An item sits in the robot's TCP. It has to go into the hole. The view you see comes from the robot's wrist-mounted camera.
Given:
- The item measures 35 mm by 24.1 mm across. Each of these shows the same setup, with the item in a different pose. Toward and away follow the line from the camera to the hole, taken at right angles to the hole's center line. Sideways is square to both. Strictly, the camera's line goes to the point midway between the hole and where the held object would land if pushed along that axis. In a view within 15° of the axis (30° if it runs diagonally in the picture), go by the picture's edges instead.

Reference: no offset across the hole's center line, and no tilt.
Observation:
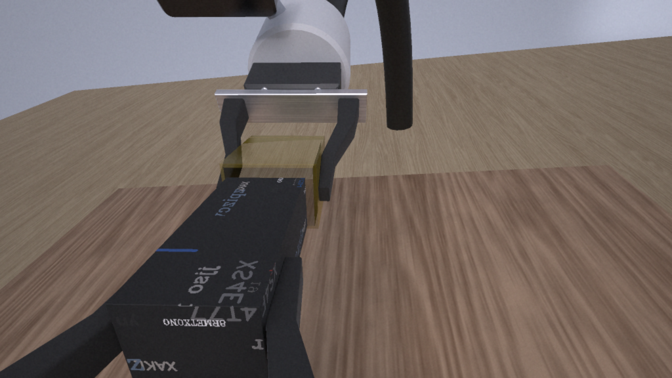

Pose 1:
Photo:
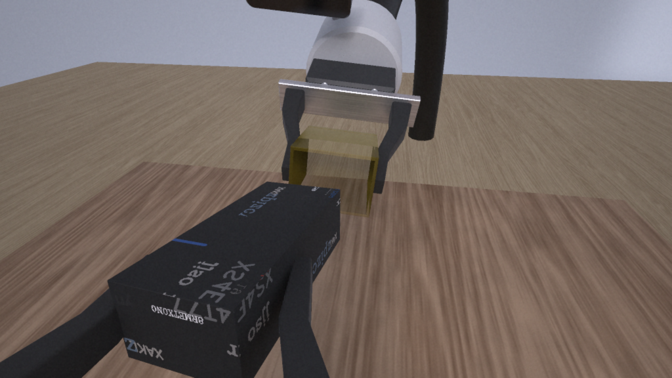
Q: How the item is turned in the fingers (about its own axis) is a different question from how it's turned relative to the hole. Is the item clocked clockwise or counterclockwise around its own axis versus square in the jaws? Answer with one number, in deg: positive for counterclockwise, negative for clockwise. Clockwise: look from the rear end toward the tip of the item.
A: 0

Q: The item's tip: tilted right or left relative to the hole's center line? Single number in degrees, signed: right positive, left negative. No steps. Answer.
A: 12

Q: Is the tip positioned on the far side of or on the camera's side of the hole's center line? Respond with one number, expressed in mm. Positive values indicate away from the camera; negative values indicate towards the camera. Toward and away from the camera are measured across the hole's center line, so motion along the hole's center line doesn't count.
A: 7.5
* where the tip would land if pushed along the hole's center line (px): [312, 190]
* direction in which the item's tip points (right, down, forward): [0.29, -0.32, 0.90]

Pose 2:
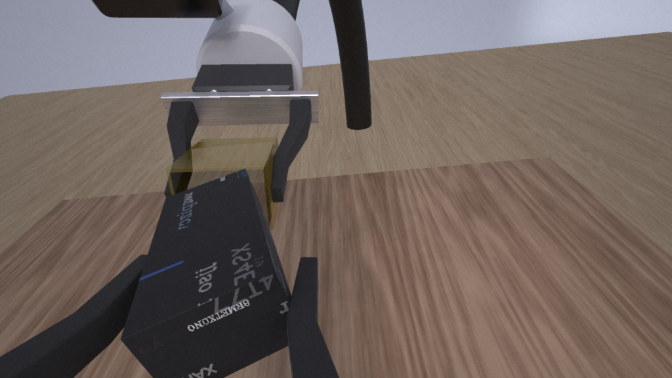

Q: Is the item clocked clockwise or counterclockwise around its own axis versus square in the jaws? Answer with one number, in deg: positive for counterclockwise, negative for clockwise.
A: 15

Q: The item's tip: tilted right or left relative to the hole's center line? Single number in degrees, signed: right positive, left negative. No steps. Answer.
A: -12

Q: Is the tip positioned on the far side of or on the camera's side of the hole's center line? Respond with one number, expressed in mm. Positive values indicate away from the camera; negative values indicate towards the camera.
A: -0.1

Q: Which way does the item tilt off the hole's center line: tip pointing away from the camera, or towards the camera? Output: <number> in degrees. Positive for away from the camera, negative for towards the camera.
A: 9
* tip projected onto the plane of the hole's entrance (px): [221, 200]
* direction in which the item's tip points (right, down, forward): [-0.34, -0.36, 0.87]

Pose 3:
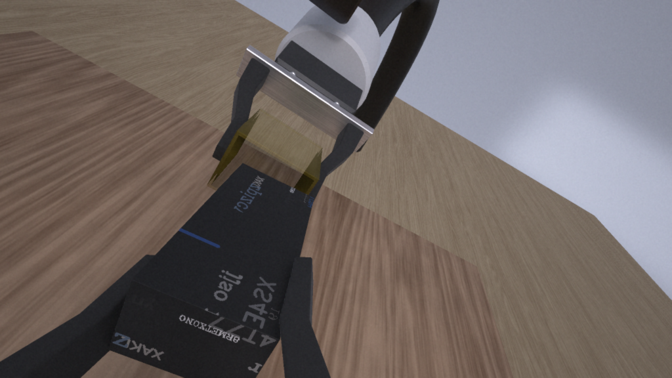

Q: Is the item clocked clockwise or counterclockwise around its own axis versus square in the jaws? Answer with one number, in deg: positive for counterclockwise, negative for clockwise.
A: -28

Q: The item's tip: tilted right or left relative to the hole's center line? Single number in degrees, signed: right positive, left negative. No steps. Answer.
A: 3

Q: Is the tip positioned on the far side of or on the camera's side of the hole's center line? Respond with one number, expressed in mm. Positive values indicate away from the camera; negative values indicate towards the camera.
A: 1.5

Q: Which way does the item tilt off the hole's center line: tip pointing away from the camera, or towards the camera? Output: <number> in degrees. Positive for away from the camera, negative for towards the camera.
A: 0
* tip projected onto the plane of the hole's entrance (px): [273, 190]
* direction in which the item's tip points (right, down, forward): [0.03, -0.39, 0.92]

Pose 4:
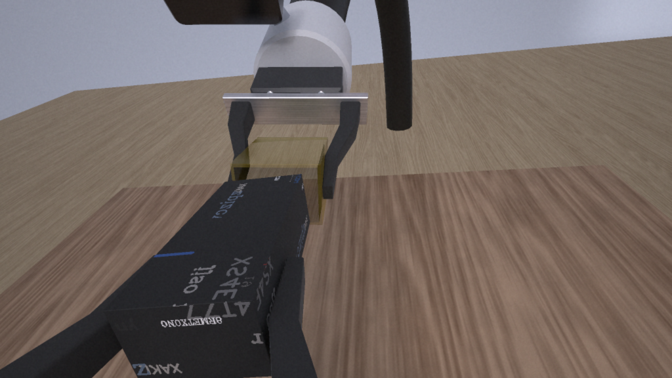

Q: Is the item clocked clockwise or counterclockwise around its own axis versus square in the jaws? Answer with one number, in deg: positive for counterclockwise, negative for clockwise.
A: 7

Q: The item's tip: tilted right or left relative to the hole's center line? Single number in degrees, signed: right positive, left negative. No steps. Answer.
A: 0

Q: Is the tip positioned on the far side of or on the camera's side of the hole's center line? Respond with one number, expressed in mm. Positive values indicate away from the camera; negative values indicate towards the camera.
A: -2.4

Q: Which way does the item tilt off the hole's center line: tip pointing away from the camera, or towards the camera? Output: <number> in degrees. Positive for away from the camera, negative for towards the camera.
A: 0
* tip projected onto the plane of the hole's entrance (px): [275, 189]
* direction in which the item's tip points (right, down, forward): [0.03, -0.39, 0.92]

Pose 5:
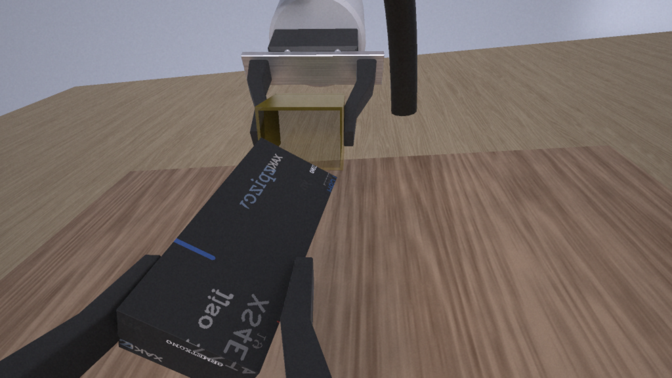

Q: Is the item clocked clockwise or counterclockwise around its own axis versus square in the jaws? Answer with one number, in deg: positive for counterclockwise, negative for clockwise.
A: -26

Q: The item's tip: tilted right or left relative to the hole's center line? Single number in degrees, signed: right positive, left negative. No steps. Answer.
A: 3

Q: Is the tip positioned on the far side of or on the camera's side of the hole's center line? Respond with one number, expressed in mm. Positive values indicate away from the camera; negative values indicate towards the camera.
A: 7.0

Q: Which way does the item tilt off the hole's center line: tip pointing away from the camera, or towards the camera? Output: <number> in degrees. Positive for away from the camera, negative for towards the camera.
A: -18
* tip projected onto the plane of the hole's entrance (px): [300, 154]
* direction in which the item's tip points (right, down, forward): [0.23, -0.61, 0.76]

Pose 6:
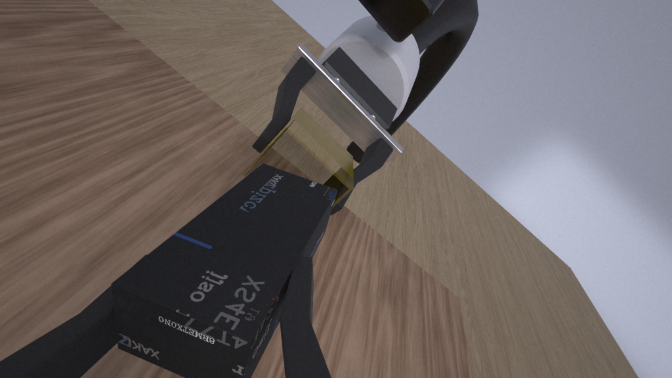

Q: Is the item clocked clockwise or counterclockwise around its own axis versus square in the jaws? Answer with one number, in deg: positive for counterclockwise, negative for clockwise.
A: -16

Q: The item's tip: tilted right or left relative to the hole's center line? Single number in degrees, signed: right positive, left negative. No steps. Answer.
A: 10

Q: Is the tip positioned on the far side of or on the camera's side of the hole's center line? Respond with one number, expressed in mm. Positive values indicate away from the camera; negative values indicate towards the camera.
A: 2.3

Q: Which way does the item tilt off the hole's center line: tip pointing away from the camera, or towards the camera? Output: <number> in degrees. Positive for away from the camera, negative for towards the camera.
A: -7
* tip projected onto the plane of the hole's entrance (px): [299, 186]
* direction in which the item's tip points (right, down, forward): [0.24, -0.42, 0.88]

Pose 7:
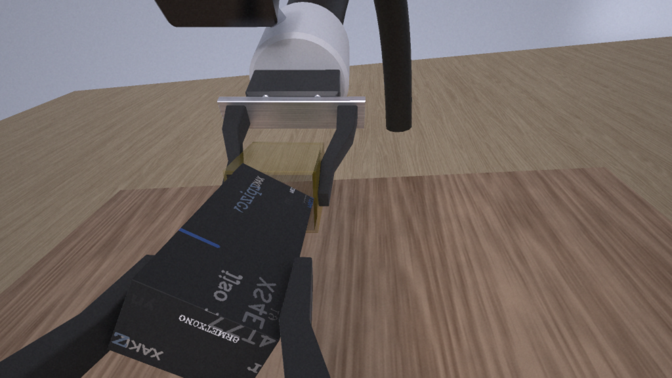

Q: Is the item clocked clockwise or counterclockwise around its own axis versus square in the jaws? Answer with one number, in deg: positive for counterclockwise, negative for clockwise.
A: -29

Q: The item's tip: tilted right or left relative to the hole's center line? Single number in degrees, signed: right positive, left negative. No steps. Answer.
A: 0

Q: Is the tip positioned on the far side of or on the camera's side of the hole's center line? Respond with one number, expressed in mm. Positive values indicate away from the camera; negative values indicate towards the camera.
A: -4.7

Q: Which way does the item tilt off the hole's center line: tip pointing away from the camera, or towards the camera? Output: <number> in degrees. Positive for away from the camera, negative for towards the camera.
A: 0
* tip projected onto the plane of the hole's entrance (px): [272, 194]
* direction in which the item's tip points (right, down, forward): [0.03, -0.39, 0.92]
